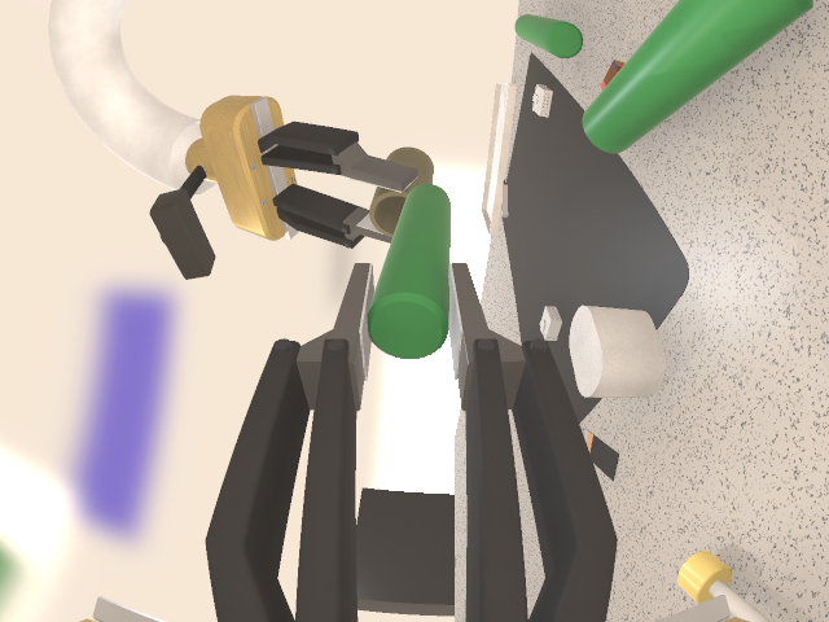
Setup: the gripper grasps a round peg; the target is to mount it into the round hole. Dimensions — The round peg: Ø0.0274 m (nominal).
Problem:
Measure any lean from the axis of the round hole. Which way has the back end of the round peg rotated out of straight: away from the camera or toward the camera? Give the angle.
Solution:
Toward the camera, 16°
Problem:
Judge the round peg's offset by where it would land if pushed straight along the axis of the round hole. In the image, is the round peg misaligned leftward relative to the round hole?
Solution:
No
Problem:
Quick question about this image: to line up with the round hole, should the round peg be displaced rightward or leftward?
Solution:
It should be displaced leftward.
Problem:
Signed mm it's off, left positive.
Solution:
-17.1 mm
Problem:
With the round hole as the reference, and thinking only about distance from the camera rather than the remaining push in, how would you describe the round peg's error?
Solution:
Closer to the camera than the target
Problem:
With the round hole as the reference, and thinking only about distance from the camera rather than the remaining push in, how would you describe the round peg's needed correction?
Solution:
Further from the camera
